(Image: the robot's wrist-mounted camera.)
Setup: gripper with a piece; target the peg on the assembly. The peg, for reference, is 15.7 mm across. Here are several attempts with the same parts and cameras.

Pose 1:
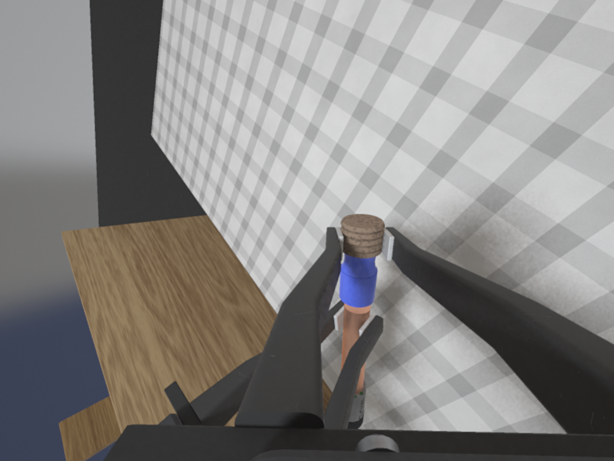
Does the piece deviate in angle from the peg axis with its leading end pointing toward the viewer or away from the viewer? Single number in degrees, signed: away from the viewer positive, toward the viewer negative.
4
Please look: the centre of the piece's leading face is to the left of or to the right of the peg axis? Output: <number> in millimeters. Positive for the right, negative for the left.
-0.8
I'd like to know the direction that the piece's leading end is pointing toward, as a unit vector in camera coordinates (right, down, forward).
[0.02, 0.92, 0.40]
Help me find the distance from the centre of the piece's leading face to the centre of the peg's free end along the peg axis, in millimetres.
10.5

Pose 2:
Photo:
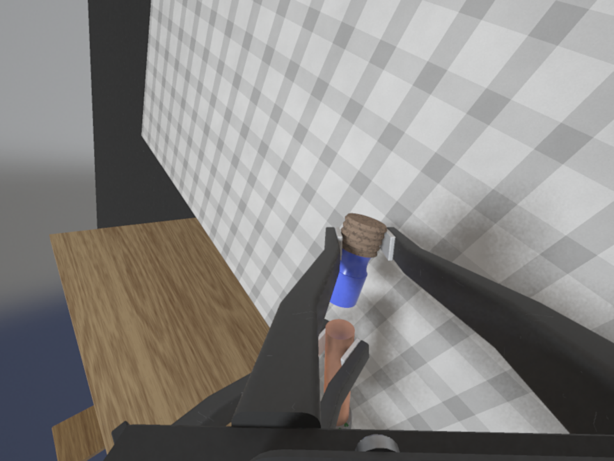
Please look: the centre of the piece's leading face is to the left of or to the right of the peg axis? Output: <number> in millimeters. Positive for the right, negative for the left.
-1.2
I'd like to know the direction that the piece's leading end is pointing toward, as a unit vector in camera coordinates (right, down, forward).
[-0.25, 0.91, 0.33]
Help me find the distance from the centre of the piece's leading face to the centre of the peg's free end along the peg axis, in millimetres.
13.2

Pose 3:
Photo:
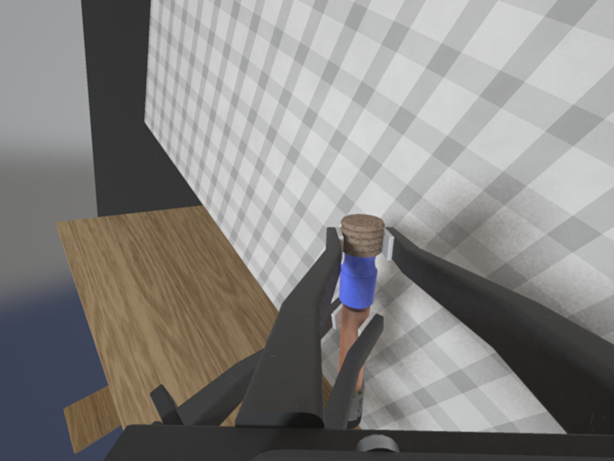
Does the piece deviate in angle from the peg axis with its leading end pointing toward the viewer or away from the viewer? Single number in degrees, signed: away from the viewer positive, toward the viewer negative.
0
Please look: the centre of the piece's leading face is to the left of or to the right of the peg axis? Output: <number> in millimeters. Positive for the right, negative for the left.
-0.3
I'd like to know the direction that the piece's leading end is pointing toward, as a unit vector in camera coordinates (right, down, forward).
[0.01, 0.93, 0.37]
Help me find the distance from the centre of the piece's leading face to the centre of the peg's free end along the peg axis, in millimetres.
3.9

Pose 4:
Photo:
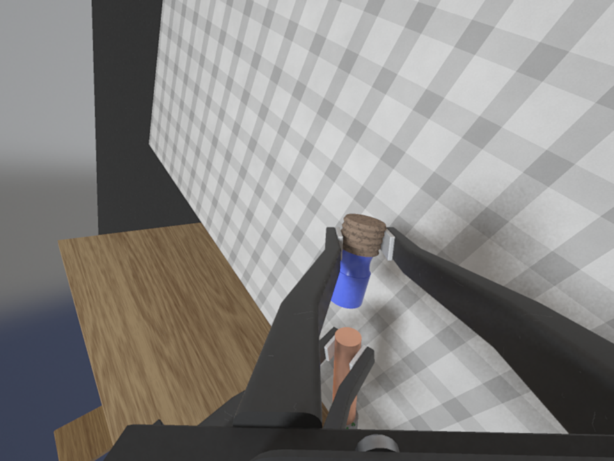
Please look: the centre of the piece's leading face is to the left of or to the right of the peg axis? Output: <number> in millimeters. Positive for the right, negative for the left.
-3.2
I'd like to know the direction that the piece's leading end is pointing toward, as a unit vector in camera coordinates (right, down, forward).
[-0.18, 0.93, 0.33]
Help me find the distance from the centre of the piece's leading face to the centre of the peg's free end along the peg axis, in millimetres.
26.7

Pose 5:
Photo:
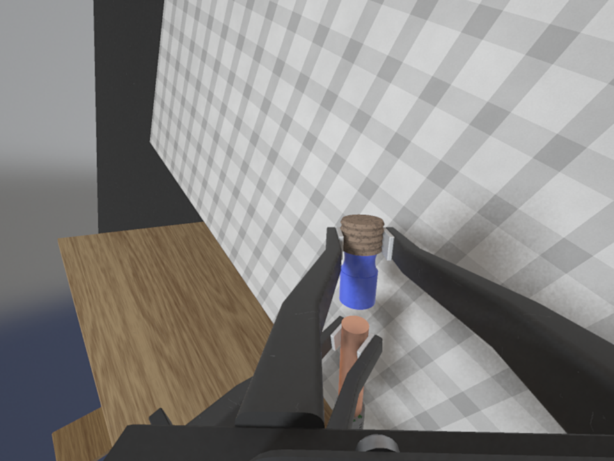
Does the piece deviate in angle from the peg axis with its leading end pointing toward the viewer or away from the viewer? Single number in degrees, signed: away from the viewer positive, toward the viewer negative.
0
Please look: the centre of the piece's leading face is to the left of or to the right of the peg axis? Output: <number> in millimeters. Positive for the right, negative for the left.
0.0
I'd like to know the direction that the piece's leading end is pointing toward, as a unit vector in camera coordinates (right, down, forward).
[0.01, 0.95, 0.31]
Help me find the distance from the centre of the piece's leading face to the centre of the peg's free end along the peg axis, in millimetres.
16.6
